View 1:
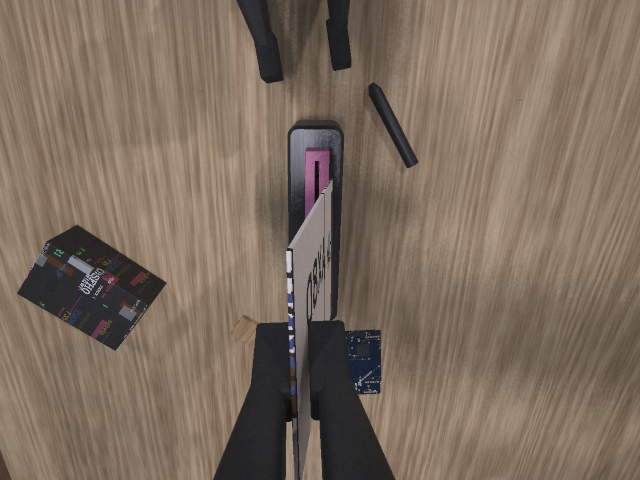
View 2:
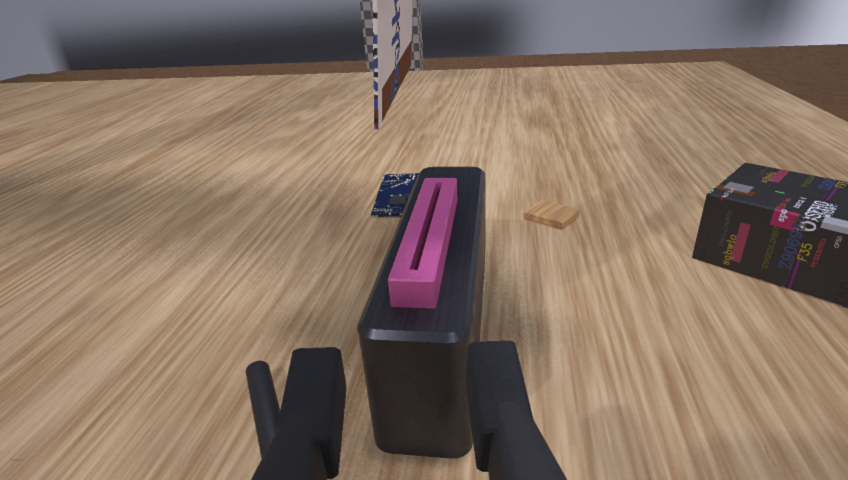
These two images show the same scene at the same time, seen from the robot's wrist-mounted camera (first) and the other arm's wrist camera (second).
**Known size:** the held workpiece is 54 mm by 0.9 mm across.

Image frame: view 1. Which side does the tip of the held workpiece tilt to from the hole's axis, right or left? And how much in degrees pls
right, 6°
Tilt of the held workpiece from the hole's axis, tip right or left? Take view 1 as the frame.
right
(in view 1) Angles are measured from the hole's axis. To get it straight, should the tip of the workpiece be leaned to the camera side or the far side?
Lean it 4° to the camera side.
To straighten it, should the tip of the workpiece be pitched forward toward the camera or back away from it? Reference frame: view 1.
The tip should be pitched forward toward the camera.
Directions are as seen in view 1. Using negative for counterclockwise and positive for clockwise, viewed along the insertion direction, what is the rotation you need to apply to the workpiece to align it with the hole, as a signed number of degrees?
+2°
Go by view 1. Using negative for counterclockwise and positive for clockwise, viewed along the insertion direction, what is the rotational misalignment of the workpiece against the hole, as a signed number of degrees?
-2°
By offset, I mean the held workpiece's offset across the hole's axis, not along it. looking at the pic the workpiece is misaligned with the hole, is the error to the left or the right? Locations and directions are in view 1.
to the right
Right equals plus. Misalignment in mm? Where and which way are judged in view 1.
7 mm
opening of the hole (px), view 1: (316, 217)
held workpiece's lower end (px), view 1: (331, 246)
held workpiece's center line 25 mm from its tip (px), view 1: (325, 269)
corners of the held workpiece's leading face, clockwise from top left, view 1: (330, 182), (332, 182), (332, 304), (330, 304)
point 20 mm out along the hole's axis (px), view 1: (315, 231)
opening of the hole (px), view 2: (428, 219)
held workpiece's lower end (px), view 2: (396, 92)
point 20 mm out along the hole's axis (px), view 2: (424, 153)
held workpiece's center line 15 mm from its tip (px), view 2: (396, 30)
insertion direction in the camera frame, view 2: [0.06, 0.87, 0.48]
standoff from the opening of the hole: 37 mm
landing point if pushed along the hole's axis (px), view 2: (406, 218)
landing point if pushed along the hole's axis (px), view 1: (329, 218)
